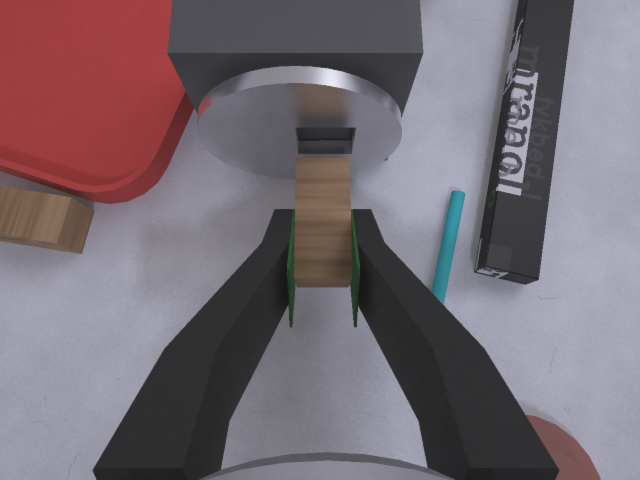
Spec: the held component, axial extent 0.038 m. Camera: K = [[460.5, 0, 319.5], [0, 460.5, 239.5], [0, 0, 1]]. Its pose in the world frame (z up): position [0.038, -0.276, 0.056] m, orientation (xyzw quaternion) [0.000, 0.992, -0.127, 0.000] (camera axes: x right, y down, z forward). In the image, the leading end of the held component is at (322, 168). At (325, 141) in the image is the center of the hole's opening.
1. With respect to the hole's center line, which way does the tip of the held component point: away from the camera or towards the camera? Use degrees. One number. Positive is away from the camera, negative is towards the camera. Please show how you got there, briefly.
Tip at (322, 168)
30 mm back along its center line: (322, 256)
If it were straight, that would be at (322, 256)
The difference has a component of 0.0 px away from the camera
At about 0.68 px/mm, that's 0.0 / 0.68 = 0.0 mm
Its rear end leans asin(0.0 / 30) = 0° that way
So: 0

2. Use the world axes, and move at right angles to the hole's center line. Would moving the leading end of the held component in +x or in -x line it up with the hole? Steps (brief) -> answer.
Move right ≈ 0.9 mm, along [-1.00, 0.00, 0.01]
Move away from the camera ≈ -4.3 mm, along [-0.01, 0.00, -1.00]
x: 0.9 × -1.0 + -4.3 × -0.01 = -0.9 mm
So: -x

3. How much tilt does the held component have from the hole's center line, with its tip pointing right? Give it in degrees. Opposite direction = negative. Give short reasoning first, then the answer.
Tip at (322, 168)
30 mm back along its center line: (322, 256)
If it were straight, that would be at (322, 256)
The difference has a component of 0.0 px right
At about 3.17 px/mm, that's 0.0 / 3.17 = 0.0 mm
Its rear end leans asin(0.0 / 30) = 0° that way
So: 0

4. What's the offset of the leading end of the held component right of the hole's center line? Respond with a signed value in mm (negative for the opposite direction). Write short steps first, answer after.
Tip at (322, 168), hole at (325, 141)
Gap along the axis ≈ 7.7 mm
Pushed straight in, it lands at (322, 147)
Its miss has a component of 2.7 px left
Scale that way ≈ 3.01 px/mm
Offset = 2.7 / 3.01 = 0.9 mm
So: -0.9

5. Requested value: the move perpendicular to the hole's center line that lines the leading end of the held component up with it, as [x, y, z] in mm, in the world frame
[-0.9, 0.0, 4.3]

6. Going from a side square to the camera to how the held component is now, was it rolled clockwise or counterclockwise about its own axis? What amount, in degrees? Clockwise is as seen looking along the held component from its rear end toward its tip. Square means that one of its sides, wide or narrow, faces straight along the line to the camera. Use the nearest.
0°

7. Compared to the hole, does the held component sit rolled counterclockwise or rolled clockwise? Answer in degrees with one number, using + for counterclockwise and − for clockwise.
0

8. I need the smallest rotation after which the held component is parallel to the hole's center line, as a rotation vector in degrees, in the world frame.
[0, 0, 0]

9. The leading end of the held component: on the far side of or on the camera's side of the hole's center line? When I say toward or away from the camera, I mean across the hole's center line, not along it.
far side

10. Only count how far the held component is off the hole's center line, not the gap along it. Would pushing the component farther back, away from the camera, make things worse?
Yes

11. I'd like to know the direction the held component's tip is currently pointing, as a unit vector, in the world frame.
[0.00, -1.00, 0.00]
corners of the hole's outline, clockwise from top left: (295, 127), (356, 127), (351, 153), (298, 153)
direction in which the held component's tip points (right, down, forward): [0.00, -0.97, 0.25]
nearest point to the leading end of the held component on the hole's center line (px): (325, 163)
